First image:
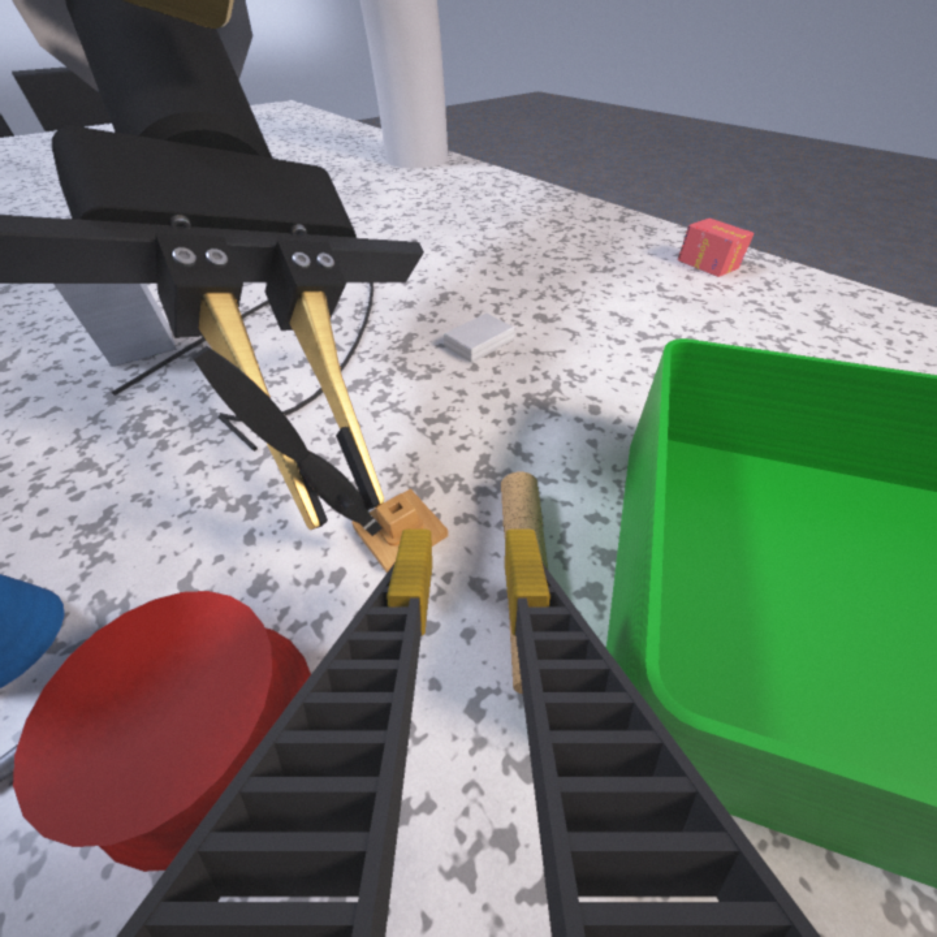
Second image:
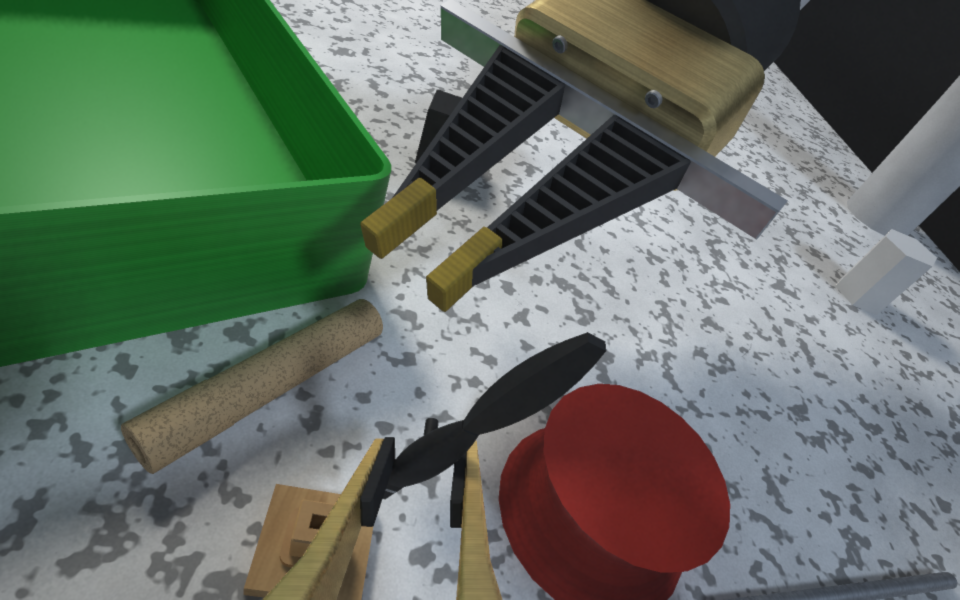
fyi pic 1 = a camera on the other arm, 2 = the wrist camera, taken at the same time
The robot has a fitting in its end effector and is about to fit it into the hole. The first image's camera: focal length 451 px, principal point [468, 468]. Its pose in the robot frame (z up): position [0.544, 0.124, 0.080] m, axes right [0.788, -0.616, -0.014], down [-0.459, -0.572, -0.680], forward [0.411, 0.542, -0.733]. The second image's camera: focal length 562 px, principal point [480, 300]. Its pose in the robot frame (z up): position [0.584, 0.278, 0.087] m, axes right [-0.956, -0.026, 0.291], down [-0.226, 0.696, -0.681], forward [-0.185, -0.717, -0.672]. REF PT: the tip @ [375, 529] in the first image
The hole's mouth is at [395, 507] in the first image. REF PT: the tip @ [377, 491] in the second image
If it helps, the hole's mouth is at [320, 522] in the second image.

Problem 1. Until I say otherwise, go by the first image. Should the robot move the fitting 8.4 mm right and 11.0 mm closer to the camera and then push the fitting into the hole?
Not yet. That move goes the wrong way. Swing the fitting's back end 17.7° right, pivoting on its tip. Move the fitting 8.4 mm right and 11.0 mm farther from the camera. Then guide it straight in.
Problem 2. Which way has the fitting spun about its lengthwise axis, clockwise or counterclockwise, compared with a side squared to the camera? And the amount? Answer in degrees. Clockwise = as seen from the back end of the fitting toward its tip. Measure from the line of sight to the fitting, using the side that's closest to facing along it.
Unclear from this view: somewhere between 25.0° clockwise and 9.0° counterclockwise. A closer look or another angle would help.
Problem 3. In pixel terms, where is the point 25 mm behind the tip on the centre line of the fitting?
[336, 490]
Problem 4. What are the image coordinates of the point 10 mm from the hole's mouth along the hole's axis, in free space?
[391, 490]
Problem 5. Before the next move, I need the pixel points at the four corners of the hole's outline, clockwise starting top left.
[387, 508], [398, 501], [403, 507], [392, 513]
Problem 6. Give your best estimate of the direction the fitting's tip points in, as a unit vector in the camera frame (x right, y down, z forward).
[0.30, 0.57, 0.77]
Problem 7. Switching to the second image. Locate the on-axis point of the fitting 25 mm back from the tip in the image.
[428, 456]
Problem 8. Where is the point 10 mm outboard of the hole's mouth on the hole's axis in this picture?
[325, 503]
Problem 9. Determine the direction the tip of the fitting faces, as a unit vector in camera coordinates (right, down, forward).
[-0.55, 0.52, 0.65]
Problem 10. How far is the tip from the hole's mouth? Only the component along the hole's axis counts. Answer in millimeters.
5.0 mm
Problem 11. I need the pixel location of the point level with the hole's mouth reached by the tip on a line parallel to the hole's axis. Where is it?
[374, 500]
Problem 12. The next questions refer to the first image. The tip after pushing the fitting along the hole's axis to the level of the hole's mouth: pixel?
[377, 538]
